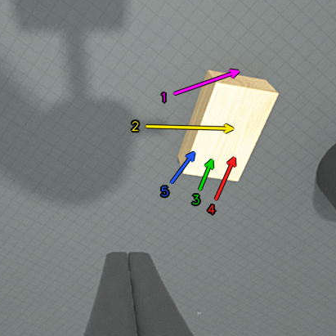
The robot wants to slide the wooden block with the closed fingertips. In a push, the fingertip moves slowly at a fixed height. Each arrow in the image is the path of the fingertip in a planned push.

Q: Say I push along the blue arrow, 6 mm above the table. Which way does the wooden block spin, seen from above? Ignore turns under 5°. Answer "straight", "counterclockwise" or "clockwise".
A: straight
